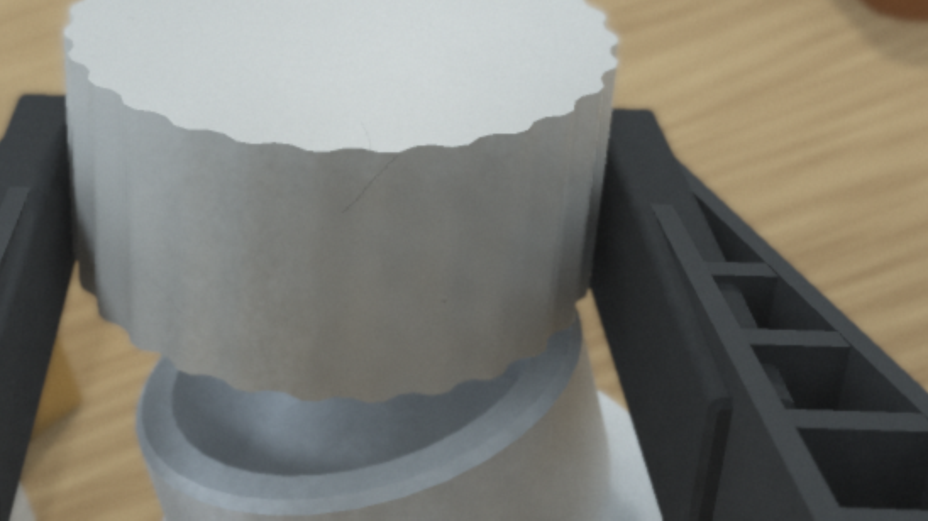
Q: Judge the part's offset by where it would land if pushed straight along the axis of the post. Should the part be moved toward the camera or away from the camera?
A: toward the camera
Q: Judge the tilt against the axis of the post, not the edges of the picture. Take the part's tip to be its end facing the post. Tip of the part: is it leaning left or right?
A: Left.
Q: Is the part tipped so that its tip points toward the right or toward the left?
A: Its tip points toward the left.
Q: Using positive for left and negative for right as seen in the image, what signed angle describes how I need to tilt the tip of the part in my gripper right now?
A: -16°
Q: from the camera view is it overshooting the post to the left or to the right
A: to the right
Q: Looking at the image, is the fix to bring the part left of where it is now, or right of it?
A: The fix is to bring it left.
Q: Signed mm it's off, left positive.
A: -1.0 mm
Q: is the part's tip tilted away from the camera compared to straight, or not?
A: yes
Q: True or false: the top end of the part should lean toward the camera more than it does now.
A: False
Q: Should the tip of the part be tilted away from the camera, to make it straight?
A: No
